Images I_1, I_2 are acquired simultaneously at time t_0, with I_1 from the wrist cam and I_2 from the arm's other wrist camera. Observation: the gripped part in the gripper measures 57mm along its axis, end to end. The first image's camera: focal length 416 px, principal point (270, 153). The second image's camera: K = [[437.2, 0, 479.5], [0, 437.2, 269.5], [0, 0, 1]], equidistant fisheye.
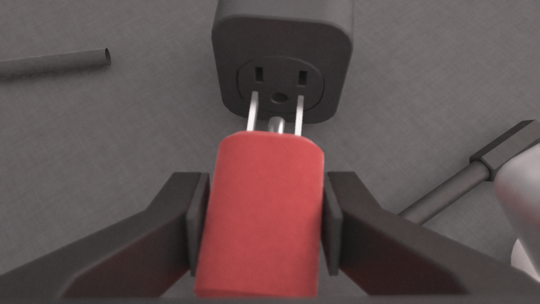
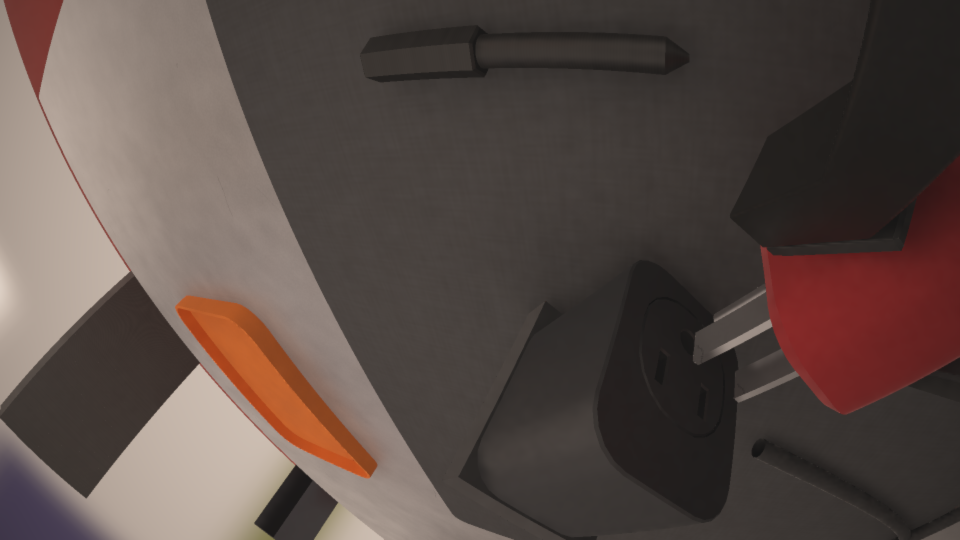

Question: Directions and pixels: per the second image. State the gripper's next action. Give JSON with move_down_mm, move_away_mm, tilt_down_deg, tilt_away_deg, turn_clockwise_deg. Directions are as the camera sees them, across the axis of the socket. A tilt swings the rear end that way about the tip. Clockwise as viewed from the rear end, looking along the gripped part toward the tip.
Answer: {"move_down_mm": 0.2, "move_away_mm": -0.2, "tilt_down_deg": 0, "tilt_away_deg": 0, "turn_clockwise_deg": 0}
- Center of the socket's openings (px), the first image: (279, 87)
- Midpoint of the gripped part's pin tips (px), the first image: (277, 109)
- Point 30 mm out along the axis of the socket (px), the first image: (269, 178)
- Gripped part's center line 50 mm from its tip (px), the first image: (258, 283)
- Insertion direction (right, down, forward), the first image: [0.10, -0.89, 0.45]
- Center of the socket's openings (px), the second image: (687, 364)
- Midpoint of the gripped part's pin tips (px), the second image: (717, 347)
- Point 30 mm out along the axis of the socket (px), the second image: (821, 290)
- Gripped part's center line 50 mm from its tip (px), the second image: (955, 194)
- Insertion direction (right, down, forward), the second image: [-0.47, 0.49, 0.73]
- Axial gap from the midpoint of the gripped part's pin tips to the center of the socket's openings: 7.5 mm
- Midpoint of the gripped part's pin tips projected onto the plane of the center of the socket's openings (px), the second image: (687, 363)
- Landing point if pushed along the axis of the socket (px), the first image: (279, 88)

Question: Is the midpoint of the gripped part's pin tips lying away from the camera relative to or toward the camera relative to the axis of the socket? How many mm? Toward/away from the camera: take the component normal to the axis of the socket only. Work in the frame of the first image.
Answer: Away, 0.3 mm

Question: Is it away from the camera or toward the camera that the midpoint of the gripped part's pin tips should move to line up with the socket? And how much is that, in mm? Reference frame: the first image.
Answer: Toward, 0.3 mm
